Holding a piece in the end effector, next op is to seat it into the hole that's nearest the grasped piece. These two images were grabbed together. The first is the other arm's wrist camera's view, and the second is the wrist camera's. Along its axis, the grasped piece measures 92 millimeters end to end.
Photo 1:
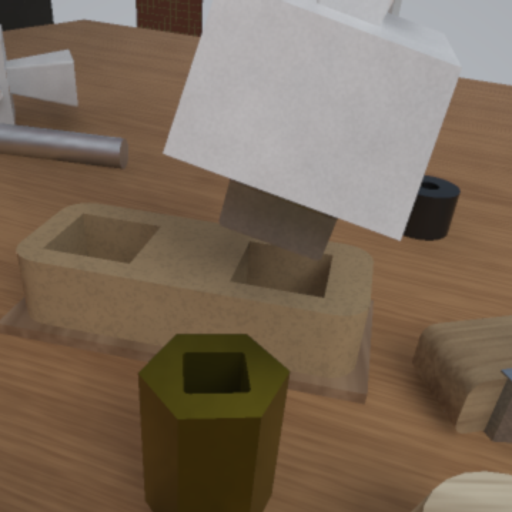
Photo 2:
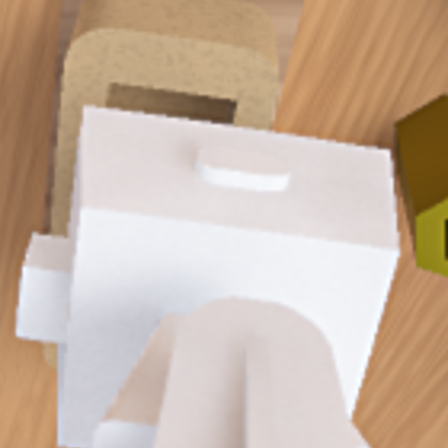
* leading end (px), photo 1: [277, 223]
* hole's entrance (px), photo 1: [284, 267]
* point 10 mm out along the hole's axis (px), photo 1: [287, 238]
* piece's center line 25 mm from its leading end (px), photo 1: [307, 136]
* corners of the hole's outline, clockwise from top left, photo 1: [249, 241], [333, 255], [324, 298], [229, 281]
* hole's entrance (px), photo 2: [164, 143]
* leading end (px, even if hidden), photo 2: [213, 211]
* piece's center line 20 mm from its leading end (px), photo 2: [214, 256]
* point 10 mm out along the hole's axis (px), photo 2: [161, 169]
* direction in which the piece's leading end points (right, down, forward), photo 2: [-0.06, -0.54, 0.84]
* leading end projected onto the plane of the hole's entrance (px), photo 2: [214, 158]
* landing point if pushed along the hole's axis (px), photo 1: [270, 284]
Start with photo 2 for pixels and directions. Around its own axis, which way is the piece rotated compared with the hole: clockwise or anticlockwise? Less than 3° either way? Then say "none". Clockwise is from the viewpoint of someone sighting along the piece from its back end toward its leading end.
none
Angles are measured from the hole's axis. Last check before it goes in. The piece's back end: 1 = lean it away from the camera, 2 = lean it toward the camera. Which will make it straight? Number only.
1
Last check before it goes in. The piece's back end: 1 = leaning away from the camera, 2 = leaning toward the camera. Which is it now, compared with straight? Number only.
2
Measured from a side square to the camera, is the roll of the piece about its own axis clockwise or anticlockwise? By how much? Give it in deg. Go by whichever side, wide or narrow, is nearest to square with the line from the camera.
11° clockwise
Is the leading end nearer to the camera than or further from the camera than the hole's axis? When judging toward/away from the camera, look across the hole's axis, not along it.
further
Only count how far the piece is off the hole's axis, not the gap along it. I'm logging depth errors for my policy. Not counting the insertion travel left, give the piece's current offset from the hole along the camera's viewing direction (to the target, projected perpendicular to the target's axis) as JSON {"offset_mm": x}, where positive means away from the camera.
{"offset_mm": 3.3}
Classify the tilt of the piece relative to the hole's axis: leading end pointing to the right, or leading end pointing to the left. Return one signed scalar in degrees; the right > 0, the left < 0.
-1
